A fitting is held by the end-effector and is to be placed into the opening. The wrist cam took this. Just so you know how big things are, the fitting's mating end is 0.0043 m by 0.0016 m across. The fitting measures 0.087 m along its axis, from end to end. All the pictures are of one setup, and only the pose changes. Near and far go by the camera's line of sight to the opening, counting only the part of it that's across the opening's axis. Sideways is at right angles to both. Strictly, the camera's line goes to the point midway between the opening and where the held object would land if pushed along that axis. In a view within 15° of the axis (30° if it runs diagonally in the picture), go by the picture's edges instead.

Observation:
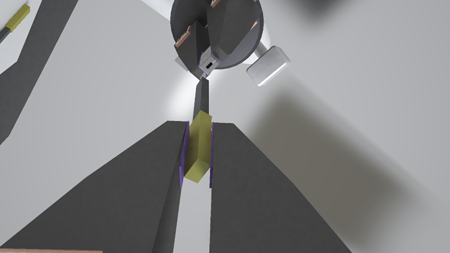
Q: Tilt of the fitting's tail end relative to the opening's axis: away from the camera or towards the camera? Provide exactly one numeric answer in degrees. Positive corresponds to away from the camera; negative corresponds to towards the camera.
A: -2
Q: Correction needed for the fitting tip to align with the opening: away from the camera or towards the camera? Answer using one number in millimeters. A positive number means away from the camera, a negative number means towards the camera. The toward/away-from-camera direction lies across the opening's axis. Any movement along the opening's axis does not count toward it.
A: -3.9

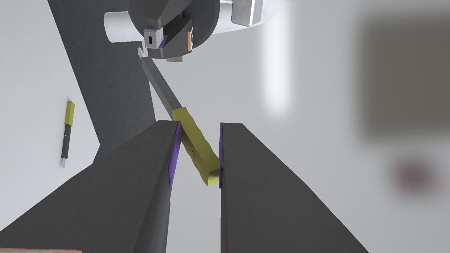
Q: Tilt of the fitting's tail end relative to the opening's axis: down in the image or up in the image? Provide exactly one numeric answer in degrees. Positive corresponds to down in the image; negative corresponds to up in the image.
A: 14
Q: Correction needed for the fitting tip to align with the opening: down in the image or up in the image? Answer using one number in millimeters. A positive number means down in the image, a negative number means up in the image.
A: 1.5

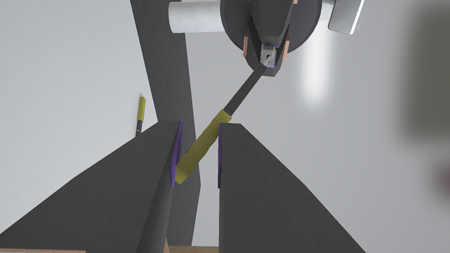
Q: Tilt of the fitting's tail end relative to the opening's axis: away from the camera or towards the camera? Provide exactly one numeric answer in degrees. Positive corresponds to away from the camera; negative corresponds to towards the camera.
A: 6
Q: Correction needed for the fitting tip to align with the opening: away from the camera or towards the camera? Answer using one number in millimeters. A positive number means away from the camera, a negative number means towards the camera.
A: 2.2

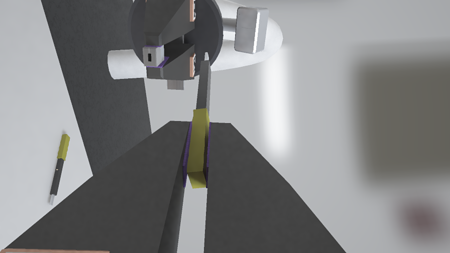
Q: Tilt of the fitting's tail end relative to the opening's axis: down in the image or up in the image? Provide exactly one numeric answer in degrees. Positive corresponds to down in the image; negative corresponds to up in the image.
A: 18
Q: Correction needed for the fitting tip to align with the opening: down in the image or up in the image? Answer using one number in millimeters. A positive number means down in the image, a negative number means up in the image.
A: 1.1

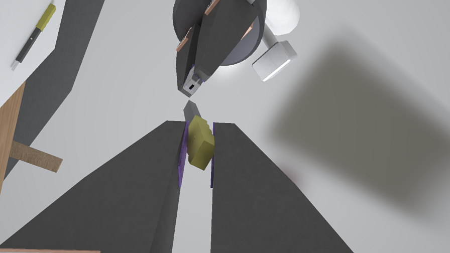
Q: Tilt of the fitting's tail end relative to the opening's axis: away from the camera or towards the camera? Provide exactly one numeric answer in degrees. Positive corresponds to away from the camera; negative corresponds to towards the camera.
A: -31

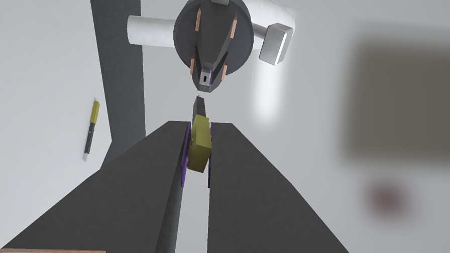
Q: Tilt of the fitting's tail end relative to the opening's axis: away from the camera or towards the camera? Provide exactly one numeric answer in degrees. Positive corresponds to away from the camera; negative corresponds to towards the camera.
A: -14
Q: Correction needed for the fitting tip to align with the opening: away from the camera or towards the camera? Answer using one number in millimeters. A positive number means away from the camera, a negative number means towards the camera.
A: 4.8

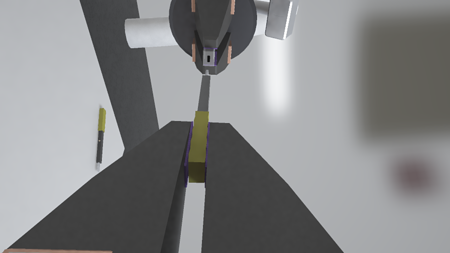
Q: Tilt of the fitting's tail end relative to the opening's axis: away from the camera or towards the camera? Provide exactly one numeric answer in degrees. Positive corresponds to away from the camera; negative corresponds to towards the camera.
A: 0
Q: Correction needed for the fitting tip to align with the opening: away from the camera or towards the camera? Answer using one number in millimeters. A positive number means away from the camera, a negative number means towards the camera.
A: 0.0

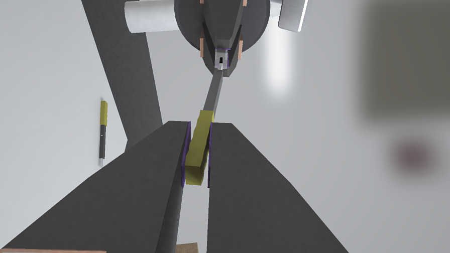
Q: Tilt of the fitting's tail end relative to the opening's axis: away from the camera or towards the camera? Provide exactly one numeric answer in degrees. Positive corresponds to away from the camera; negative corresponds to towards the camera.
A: 0
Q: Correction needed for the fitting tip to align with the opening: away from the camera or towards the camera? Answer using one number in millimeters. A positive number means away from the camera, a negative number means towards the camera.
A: 0.0
